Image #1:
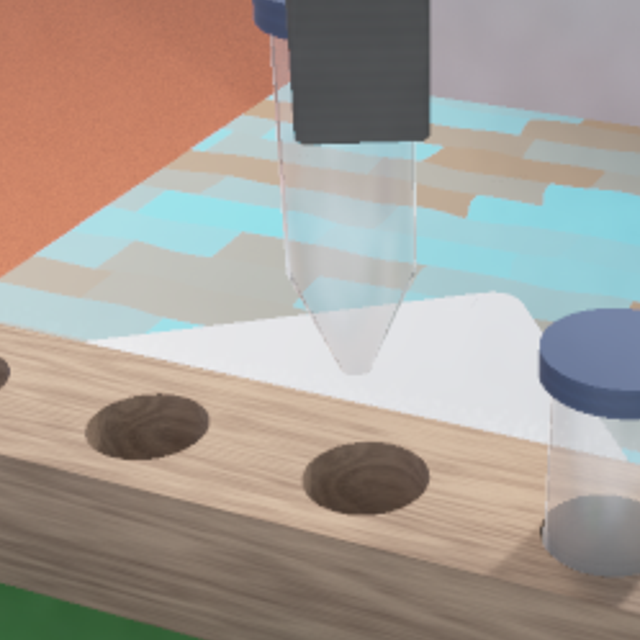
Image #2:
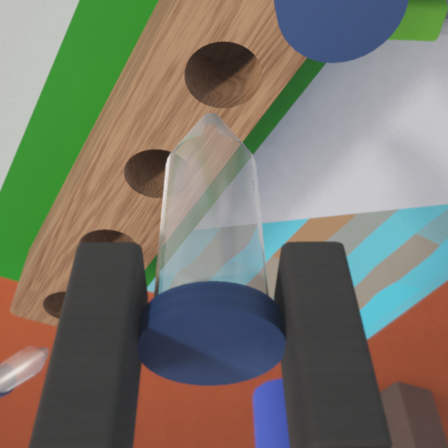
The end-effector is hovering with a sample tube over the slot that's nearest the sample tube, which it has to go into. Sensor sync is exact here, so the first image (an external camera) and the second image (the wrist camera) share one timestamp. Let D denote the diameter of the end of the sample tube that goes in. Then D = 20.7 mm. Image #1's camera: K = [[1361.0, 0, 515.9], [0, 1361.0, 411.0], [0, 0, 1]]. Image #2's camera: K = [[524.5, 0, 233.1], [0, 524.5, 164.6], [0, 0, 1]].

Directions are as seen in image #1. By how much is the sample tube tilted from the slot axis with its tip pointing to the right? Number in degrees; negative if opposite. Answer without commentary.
0

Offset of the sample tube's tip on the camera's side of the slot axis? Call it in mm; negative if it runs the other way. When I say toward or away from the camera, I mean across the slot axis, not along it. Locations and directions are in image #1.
-3

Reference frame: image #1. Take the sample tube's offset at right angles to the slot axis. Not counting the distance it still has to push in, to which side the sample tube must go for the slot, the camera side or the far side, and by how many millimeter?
To the camera side, 3 mm.

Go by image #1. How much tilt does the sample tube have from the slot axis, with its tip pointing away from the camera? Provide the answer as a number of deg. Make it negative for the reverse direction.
0

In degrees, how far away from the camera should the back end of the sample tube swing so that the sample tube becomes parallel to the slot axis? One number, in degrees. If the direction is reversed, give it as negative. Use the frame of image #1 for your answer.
0
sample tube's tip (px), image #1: (355, 367)
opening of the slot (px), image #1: (366, 477)
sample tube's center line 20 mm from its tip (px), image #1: (351, 259)
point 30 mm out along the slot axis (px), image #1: (360, 325)
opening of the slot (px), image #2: (223, 76)
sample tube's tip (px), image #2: (211, 121)
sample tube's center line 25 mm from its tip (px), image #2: (211, 189)
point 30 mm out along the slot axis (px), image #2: (225, 143)
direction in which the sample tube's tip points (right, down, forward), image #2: [-0.03, -0.66, 0.75]
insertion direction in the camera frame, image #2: [-0.03, -0.66, 0.75]
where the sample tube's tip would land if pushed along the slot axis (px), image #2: (210, 78)
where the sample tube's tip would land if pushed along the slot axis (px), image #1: (360, 466)

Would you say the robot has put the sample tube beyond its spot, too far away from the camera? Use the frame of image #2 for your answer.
Yes
